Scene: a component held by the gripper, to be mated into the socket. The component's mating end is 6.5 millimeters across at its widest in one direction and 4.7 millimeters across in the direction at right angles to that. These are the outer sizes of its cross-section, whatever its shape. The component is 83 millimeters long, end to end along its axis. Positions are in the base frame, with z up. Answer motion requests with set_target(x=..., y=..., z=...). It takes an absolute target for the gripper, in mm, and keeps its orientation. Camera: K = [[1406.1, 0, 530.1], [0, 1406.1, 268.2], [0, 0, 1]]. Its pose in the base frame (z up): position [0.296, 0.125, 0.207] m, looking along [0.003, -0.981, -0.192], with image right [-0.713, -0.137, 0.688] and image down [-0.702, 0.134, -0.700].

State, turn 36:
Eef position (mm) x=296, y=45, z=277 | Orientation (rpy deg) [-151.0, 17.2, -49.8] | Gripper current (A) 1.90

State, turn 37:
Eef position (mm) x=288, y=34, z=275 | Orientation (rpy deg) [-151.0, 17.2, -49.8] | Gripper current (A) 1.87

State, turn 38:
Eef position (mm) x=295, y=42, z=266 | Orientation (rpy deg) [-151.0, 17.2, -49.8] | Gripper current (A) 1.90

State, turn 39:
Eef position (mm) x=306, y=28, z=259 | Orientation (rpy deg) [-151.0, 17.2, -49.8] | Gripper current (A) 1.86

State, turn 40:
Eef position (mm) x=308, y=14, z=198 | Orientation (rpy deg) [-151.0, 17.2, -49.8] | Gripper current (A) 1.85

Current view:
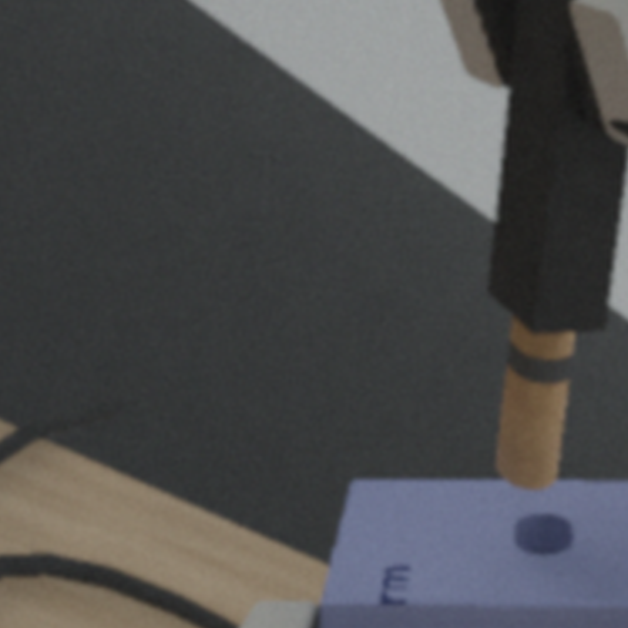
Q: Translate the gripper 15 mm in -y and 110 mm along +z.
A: set_target(x=308, y=-1, z=308)

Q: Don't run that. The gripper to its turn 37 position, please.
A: set_target(x=288, y=34, z=275)
